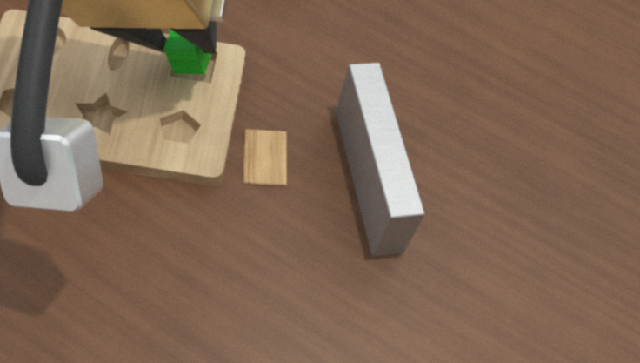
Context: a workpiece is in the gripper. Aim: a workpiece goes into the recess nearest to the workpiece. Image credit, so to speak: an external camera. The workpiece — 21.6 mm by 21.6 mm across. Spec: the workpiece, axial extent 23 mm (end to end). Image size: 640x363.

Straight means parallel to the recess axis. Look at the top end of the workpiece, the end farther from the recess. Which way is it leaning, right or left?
Left
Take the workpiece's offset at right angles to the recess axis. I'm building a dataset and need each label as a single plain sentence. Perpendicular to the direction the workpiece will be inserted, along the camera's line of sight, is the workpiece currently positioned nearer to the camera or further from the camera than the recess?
It is positioned nearer to the camera.
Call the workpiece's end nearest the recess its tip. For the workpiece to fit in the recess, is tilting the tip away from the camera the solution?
Yes
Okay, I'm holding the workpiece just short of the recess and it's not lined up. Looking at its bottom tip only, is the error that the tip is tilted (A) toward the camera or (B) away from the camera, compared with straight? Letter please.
A
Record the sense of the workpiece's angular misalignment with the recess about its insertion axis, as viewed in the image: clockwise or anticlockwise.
clockwise
